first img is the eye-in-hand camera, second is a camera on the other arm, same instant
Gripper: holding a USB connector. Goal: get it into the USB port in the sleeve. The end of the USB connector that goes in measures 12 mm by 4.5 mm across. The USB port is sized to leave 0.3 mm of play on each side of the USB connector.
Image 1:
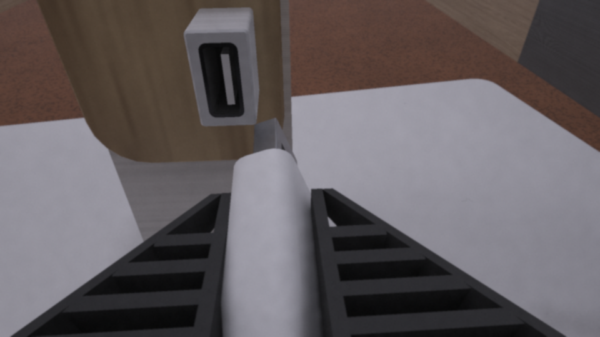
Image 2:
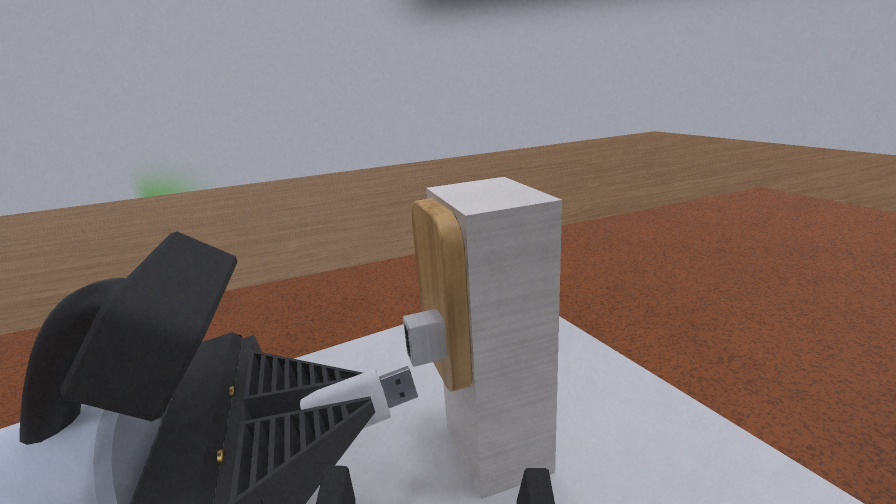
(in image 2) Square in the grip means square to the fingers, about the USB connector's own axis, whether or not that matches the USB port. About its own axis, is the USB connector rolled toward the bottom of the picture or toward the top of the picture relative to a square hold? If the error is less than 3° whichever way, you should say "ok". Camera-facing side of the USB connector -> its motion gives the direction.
up
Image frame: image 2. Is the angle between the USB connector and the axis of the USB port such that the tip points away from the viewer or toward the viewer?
toward
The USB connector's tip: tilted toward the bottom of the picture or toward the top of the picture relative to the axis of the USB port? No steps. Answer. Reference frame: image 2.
up
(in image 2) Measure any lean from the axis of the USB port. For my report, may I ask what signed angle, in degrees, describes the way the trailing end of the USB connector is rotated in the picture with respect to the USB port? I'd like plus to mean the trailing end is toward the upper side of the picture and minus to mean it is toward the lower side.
-6°
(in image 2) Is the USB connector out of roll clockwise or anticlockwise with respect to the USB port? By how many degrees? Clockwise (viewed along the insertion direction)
anticlockwise, 19°
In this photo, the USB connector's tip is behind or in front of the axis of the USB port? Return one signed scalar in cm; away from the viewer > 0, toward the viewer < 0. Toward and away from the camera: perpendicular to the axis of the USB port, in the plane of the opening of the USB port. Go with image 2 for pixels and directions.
-0.03
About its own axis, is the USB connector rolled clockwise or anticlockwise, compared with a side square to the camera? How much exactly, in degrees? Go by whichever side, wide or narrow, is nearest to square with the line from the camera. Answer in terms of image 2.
clockwise, 19°
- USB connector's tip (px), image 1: [276, 143]
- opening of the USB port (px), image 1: [222, 82]
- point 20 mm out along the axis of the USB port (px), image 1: [205, 143]
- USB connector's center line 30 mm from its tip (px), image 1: [280, 282]
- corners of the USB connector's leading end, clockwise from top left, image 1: [253, 123], [276, 116], [297, 160], [277, 166]
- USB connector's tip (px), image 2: [413, 381]
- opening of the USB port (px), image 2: [407, 341]
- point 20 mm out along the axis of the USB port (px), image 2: [357, 353]
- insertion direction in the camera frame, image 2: [0.95, -0.18, 0.27]
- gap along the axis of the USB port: 0.13 cm
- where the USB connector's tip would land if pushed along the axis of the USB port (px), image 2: [416, 380]
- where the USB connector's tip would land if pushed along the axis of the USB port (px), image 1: [276, 139]
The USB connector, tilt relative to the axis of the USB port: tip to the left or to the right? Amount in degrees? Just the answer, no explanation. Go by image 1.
left, 2°
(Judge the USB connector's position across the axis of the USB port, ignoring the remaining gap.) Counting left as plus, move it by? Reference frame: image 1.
11.2 mm
